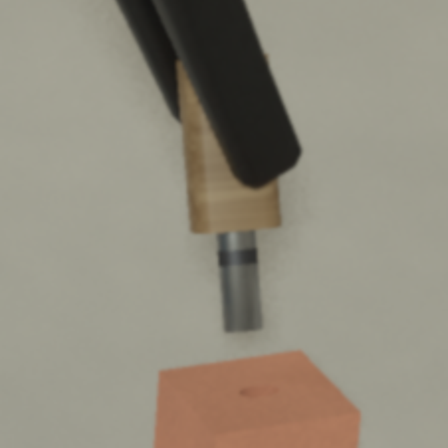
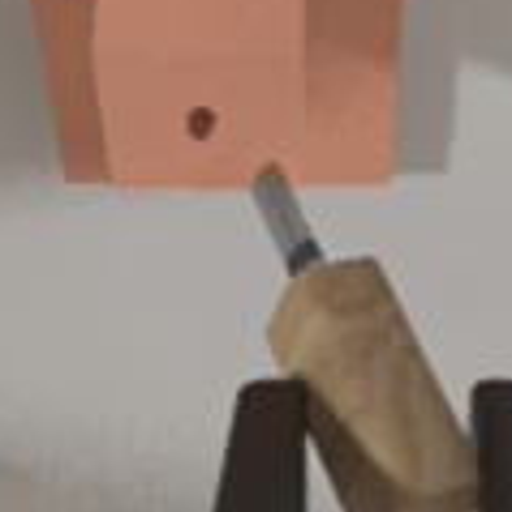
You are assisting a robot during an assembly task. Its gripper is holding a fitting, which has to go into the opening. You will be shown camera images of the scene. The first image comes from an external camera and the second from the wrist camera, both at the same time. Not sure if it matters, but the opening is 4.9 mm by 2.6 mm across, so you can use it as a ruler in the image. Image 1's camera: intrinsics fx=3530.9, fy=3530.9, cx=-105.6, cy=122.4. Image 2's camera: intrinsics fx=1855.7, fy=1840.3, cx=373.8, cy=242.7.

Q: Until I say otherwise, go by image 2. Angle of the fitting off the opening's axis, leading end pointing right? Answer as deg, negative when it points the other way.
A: -22
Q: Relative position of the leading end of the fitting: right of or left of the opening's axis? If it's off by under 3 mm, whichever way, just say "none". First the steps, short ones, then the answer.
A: Leading end at (264,179), opening at (202,124)
Gap along the axis ≈ 5.3 mm
Pushed straight in, it lands at (266,125)
Its miss has a component of 64.0 px right
Scale that way ≈ 12.42 px/mm
Offset = 64.0 / 12.42 = 5.2 mm
Final answer: right
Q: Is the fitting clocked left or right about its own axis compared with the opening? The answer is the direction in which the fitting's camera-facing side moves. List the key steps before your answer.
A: Across its leading end, its midline runs from (251,180) to (278,177)
Matched to the opening, that would run from (251,183) to (278,174)
So it's rolled about 17° right
Final answer: right
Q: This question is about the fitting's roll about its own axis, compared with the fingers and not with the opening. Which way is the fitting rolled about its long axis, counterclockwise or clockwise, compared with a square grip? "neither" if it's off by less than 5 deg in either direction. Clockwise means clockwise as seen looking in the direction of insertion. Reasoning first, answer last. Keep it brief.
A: Across its leading end, its midline runs from (251,180) to (278,177)
Square in the fingers, that would run from (251,183) to (278,174)
So it's rolled about 17° clockwise
Final answer: clockwise
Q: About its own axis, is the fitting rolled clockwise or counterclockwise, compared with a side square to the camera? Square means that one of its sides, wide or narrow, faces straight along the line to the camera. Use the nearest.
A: clockwise
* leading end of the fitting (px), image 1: (243,330)
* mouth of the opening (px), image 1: (259,391)
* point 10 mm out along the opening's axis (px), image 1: (265,314)
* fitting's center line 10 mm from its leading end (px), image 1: (236,245)
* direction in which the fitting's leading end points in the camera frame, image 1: [0.08, 1.00, 0.05]
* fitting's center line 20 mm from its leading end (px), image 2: (362,386)
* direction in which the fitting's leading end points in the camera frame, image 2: [-0.39, -0.79, 0.47]
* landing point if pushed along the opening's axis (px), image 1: (240,371)
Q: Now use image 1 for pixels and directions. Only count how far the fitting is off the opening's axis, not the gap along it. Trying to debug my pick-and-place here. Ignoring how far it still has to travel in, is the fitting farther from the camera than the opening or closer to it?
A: Farther
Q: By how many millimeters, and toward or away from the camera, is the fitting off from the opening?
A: 4.6 mm away from the camera.
